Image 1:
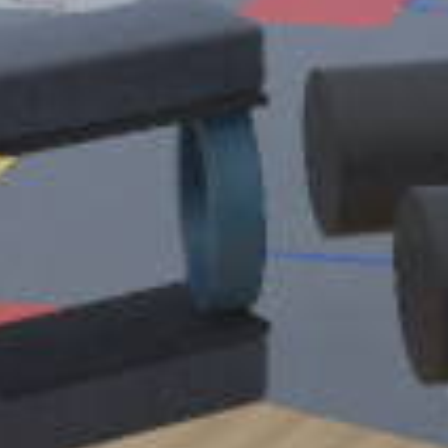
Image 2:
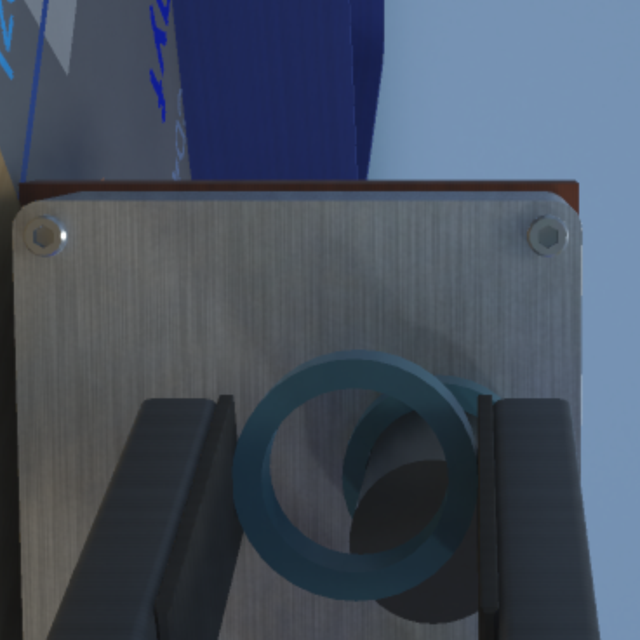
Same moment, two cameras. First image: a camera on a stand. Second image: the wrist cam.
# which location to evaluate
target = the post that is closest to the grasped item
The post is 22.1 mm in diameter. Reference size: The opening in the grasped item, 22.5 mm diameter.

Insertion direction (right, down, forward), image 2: [0.00, -0.08, 1.00]
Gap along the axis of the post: 8 mm
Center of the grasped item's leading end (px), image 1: [243, 194]
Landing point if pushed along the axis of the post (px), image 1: [301, 189]
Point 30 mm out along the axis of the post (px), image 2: [426, 626]
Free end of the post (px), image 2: [433, 542]
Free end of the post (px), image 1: [320, 152]
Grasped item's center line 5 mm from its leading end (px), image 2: [356, 476]
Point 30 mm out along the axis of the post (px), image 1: [93, 172]
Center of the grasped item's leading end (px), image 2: [359, 466]
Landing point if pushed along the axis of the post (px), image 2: [364, 451]

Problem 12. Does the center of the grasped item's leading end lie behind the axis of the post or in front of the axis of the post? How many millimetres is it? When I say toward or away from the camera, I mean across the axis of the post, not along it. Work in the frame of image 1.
14 mm behind

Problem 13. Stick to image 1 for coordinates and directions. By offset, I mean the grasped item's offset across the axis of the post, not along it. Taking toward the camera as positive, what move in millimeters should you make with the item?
14 mm
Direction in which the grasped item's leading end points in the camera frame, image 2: [0.01, -0.08, 1.00]

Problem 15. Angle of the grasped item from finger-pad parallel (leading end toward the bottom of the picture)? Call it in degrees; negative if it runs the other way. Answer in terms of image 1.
-1
